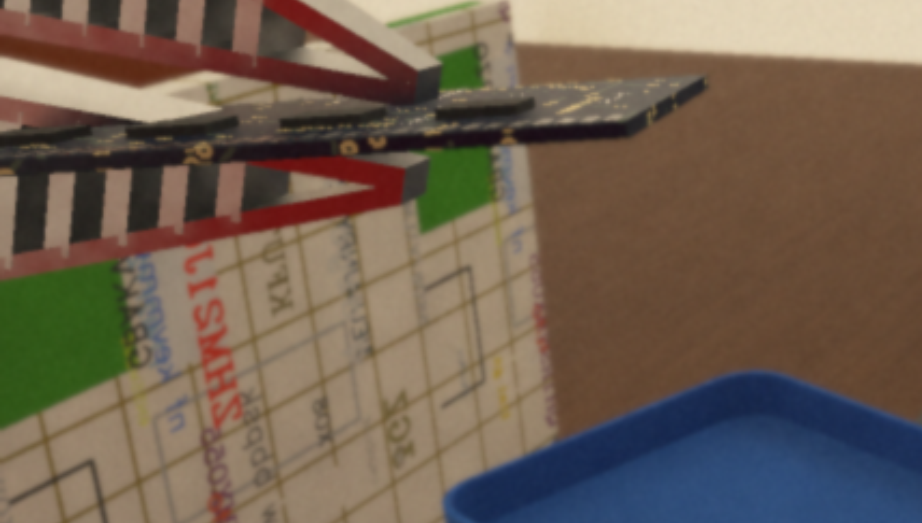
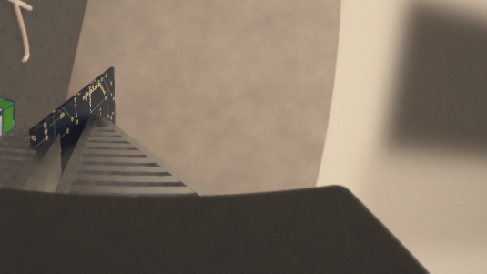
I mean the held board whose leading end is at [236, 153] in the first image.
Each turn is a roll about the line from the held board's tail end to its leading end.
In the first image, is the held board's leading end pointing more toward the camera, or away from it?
Toward
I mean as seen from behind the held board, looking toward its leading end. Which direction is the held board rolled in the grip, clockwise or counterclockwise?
Clockwise
